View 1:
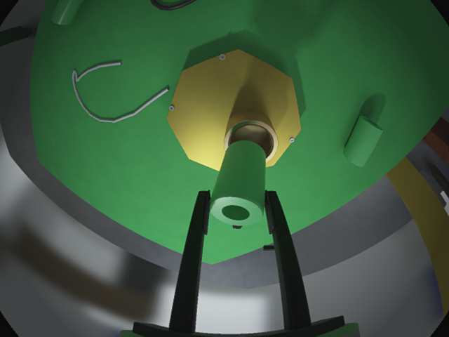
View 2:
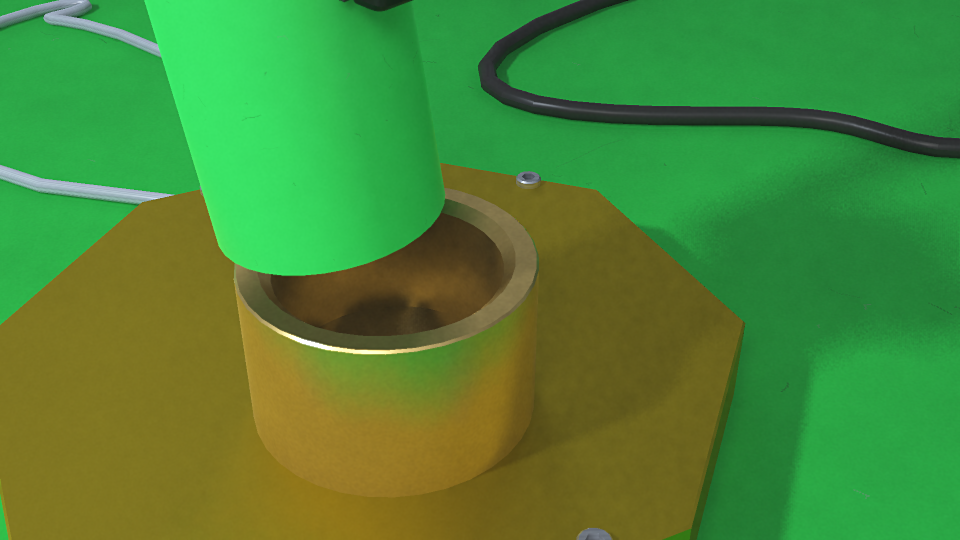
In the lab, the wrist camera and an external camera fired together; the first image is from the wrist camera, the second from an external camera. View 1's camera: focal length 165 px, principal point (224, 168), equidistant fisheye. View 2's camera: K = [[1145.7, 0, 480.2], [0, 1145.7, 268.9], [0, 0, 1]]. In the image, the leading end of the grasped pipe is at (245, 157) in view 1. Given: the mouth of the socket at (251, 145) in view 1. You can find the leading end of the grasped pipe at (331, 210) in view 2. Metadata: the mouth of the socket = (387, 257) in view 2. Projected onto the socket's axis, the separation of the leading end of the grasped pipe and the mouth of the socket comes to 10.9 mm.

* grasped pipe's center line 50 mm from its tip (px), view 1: (237, 201)
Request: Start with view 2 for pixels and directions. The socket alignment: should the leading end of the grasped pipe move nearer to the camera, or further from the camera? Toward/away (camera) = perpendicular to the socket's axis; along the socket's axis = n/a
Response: further
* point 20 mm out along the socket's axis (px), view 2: (382, 156)
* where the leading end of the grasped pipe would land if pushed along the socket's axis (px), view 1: (245, 151)
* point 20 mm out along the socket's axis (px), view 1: (252, 157)
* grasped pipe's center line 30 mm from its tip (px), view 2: (291, 42)
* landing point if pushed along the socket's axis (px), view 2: (335, 264)
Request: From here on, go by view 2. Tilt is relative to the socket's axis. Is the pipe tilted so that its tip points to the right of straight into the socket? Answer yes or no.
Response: yes
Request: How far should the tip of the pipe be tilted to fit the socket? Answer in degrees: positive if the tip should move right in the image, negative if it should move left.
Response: -7°
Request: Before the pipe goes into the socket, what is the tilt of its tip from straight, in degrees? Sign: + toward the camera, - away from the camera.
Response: +2°
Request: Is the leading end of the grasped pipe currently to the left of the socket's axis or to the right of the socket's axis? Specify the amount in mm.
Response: left, 9.0 mm
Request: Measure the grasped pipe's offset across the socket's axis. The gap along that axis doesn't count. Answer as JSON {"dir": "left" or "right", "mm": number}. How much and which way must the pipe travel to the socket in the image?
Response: {"dir": "right", "mm": 9.0}
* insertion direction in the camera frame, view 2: [0.00, 0.83, 0.56]
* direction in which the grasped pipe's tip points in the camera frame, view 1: [0.20, -0.67, 0.71]
